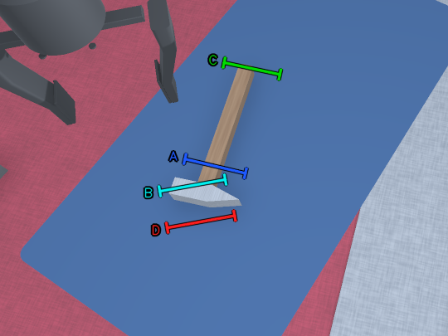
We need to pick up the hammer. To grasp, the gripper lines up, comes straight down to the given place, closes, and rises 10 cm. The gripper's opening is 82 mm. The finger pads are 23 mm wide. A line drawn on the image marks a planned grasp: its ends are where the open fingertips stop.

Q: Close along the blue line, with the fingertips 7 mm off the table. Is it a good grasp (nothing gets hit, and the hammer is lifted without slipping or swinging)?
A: Yes
